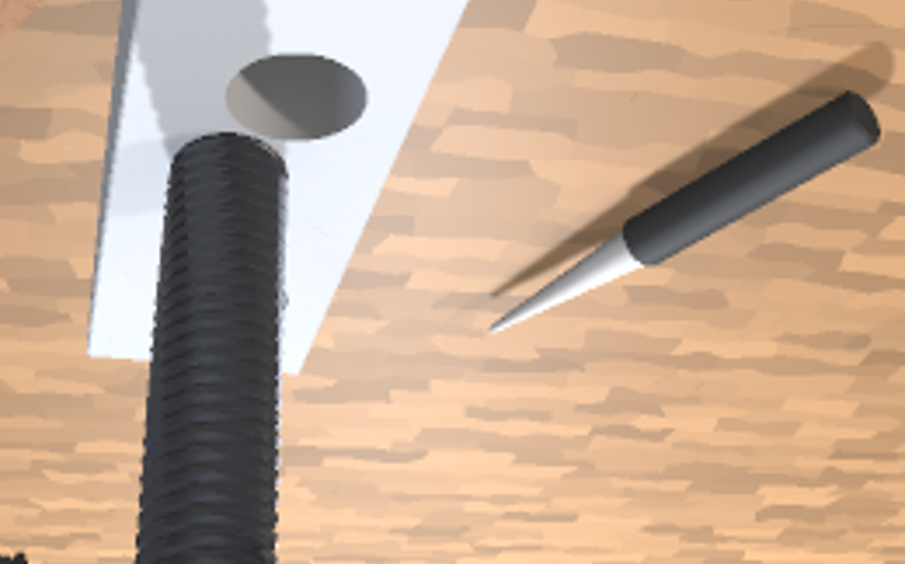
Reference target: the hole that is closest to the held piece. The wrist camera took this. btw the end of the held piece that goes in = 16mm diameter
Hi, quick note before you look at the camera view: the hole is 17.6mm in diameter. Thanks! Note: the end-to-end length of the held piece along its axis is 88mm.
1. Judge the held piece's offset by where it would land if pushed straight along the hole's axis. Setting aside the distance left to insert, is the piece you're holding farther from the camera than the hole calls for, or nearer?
Farther

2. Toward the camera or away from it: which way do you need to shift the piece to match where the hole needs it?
Toward

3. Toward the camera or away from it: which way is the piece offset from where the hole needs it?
Away

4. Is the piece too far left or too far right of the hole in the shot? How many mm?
Left, 8 mm

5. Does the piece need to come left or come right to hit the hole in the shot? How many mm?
Right, 8 mm

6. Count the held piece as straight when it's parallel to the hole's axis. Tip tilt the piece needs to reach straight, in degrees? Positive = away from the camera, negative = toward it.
-7°

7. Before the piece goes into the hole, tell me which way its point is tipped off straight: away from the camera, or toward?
Away

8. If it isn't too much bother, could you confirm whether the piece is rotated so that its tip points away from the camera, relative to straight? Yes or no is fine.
Yes
